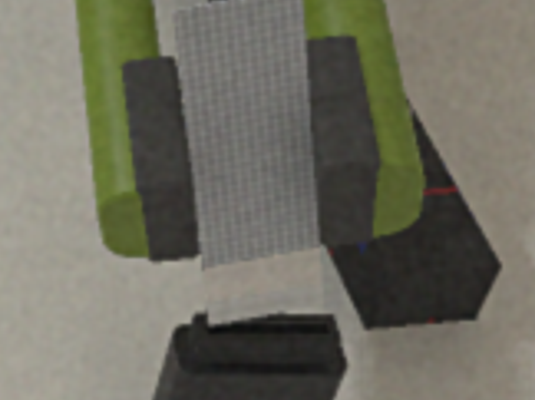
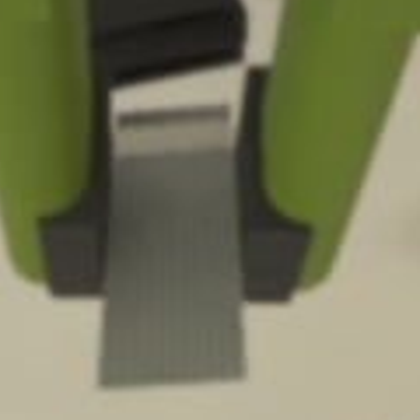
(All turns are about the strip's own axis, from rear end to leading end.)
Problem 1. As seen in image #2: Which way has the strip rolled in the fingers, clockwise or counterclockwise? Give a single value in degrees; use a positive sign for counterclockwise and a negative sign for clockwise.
+8
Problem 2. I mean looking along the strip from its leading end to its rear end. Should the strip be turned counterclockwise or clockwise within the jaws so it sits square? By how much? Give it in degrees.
counterclockwise, 8 degrees
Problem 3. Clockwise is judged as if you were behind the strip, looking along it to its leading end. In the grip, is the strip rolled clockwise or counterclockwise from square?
counterclockwise
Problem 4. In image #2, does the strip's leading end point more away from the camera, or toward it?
away
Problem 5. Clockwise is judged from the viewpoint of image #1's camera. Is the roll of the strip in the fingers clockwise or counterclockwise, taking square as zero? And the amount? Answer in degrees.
counterclockwise, 8 degrees
